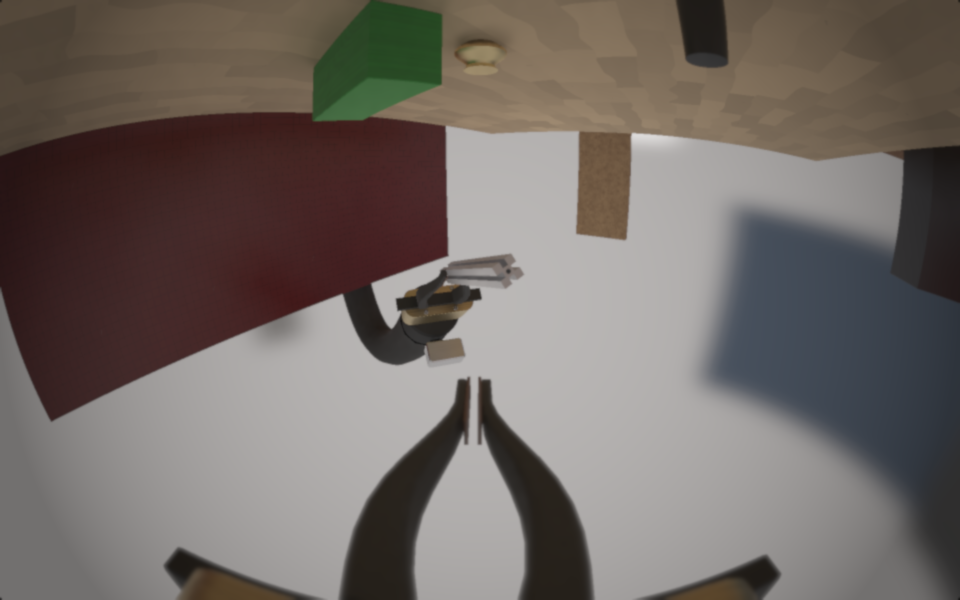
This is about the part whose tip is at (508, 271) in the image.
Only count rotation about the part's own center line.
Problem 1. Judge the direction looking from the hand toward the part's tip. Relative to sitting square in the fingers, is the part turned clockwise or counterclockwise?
Clockwise

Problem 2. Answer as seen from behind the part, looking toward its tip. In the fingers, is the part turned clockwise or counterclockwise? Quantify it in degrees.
Clockwise, 29°

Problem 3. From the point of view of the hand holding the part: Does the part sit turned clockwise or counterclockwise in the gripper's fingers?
Clockwise
